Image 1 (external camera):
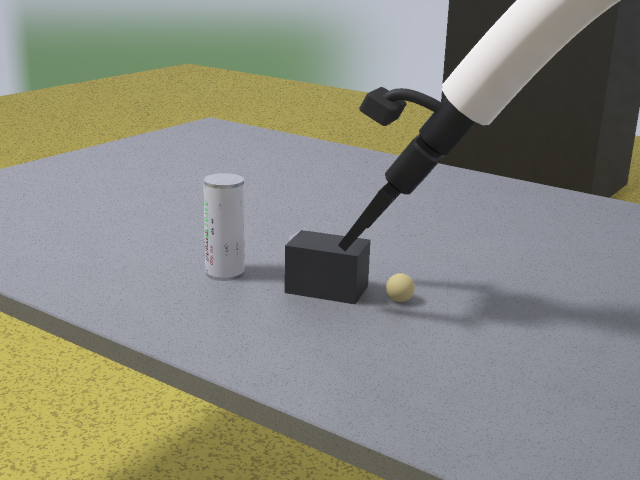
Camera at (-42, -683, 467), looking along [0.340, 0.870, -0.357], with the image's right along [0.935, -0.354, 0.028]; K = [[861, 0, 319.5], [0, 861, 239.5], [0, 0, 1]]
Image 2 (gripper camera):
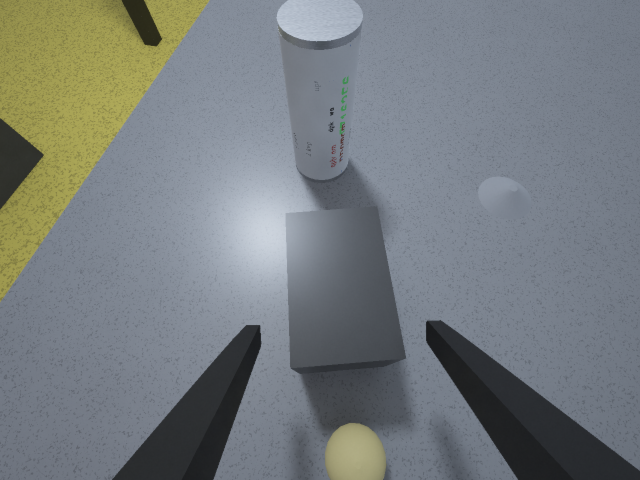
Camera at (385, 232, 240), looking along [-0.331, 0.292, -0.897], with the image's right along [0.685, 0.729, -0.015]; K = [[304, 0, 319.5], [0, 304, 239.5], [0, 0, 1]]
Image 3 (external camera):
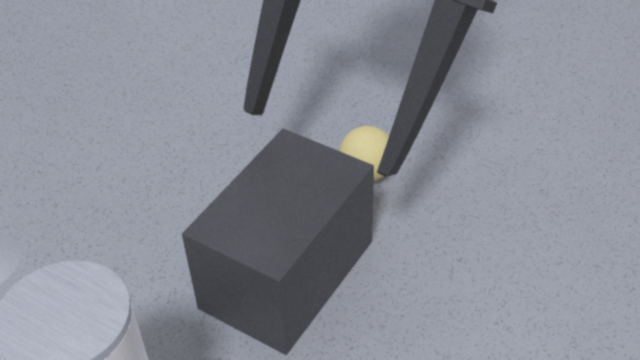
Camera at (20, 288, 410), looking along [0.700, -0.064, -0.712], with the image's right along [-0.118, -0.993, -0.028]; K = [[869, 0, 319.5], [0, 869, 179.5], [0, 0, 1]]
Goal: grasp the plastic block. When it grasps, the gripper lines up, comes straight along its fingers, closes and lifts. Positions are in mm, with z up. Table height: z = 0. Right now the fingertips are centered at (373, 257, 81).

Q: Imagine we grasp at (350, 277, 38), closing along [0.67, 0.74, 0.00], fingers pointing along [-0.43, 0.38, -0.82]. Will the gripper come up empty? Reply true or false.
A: false
